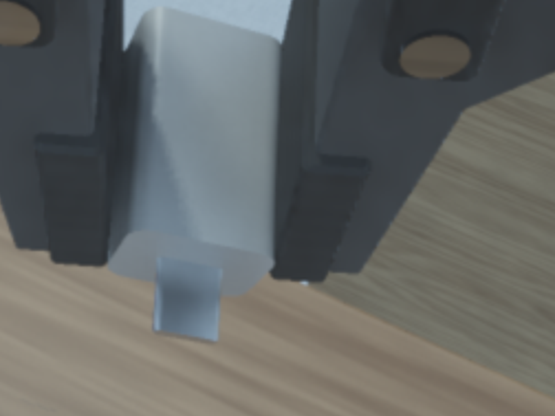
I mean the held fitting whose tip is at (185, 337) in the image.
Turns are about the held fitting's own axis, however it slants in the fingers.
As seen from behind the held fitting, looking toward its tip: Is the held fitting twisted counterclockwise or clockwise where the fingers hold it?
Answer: Counterclockwise
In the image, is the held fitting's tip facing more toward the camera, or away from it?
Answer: Toward
